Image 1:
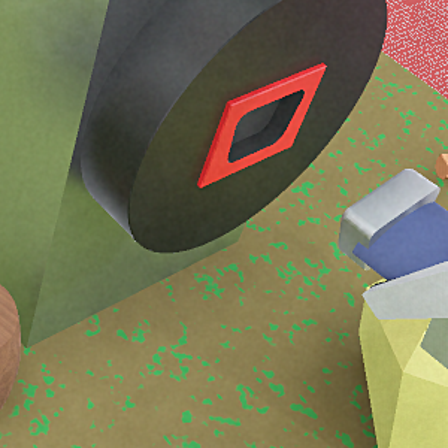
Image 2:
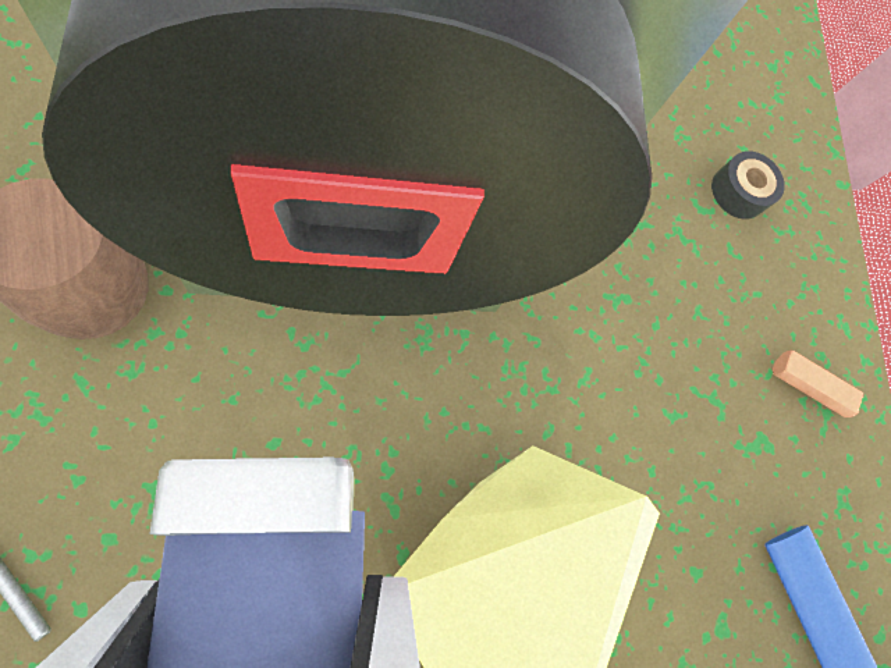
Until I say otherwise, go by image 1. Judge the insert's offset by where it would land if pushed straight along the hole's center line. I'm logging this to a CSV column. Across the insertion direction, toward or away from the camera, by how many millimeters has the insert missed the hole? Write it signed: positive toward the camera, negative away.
16
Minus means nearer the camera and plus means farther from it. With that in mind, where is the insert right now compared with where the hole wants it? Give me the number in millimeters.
-16 mm
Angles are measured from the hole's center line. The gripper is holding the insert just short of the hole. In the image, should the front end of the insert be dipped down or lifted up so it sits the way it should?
up
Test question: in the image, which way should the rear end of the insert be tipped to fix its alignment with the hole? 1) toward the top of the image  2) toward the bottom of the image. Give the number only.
2
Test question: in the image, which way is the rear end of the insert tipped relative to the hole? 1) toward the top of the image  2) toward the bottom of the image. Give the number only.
1
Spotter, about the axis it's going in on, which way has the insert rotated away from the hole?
Counterclockwise
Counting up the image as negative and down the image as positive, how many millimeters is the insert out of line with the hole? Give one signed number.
-1 mm
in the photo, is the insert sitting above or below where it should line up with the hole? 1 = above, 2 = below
1
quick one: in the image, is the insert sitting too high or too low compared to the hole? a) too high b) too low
a
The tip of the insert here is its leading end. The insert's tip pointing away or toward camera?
away
